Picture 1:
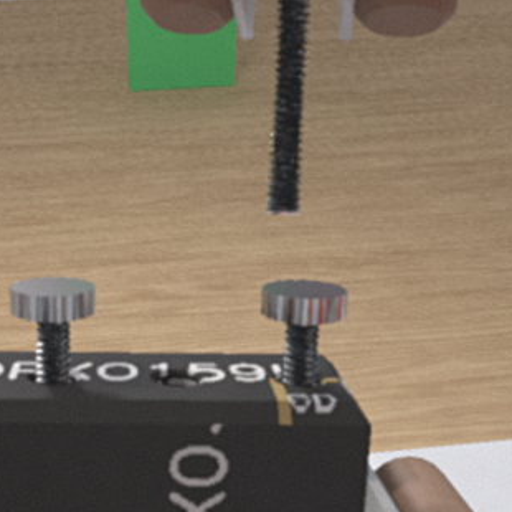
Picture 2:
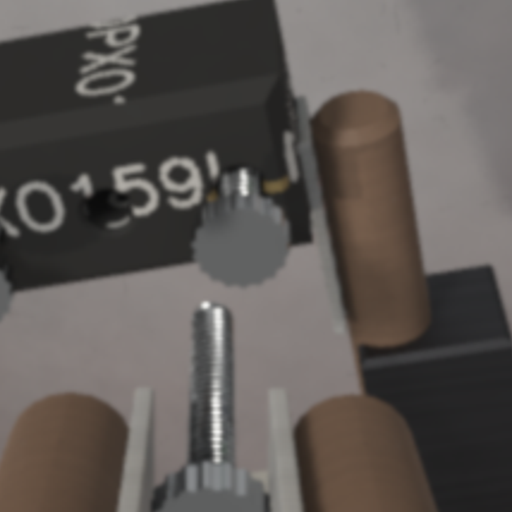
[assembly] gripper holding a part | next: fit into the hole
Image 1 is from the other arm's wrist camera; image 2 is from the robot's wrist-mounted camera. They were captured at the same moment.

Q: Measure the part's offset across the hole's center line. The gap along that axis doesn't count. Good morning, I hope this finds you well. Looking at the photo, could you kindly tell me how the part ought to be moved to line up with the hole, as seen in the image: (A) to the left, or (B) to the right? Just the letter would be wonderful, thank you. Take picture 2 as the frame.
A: A
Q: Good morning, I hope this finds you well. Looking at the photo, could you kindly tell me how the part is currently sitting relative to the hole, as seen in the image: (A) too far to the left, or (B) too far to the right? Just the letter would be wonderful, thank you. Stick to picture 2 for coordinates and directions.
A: B
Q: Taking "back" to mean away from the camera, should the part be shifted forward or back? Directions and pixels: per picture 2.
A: back
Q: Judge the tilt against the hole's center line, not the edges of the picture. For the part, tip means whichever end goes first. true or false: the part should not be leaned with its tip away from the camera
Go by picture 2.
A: true
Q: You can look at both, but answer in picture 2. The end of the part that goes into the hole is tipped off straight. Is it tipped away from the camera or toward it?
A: away
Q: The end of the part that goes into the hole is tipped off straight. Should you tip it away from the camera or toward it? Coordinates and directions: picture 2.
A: toward
